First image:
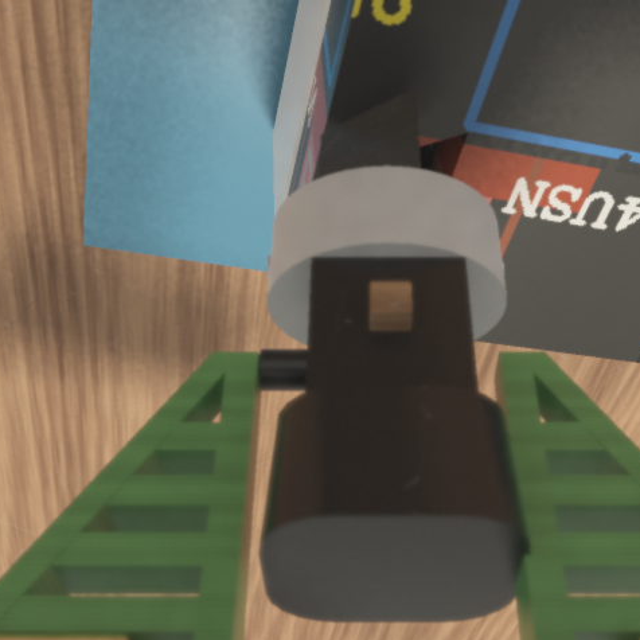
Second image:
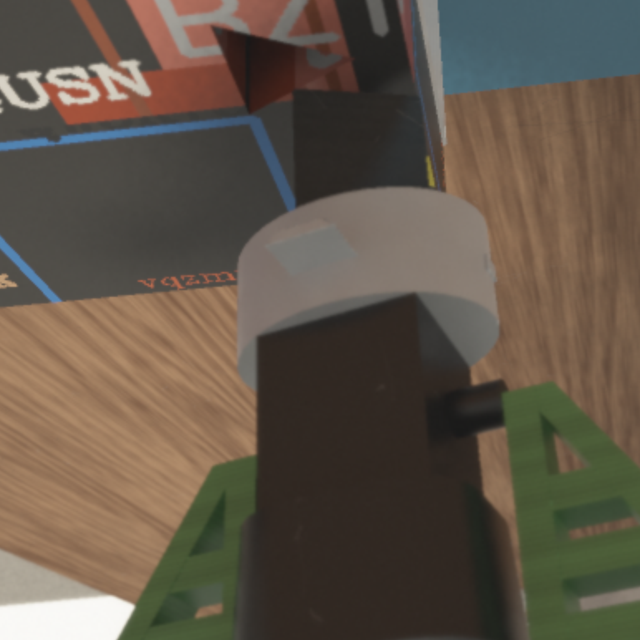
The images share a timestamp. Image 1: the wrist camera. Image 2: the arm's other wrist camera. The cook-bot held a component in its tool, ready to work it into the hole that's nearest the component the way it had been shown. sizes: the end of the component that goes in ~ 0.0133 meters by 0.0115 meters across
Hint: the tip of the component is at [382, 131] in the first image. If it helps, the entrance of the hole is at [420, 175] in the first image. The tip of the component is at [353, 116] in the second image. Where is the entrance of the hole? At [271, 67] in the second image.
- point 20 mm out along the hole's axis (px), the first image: [439, 270]
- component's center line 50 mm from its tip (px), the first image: [390, 471]
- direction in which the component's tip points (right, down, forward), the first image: [0.00, -0.81, 0.59]
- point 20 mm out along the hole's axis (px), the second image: [271, 240]
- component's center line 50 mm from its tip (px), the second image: [379, 560]
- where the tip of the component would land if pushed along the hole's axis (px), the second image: [352, 98]
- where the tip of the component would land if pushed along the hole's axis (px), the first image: [380, 122]

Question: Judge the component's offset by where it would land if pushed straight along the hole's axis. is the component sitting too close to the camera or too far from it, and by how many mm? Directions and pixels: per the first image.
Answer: too close to the camera, 9.0 mm

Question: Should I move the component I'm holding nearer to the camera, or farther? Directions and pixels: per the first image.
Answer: I should move it farther.

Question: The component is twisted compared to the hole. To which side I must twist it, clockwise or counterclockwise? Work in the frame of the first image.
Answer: Clockwise

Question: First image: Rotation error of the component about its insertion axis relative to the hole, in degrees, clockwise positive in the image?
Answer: -14

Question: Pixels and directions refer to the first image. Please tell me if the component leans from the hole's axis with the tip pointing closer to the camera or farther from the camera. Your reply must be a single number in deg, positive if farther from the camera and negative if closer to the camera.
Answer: -6

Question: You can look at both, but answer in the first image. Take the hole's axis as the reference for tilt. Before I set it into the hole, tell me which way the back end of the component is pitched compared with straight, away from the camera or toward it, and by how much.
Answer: Away from the camera by 6°

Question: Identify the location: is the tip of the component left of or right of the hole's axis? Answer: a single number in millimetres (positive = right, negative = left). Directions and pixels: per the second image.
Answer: 8.3

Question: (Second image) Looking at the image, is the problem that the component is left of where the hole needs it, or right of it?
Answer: It's right of it.
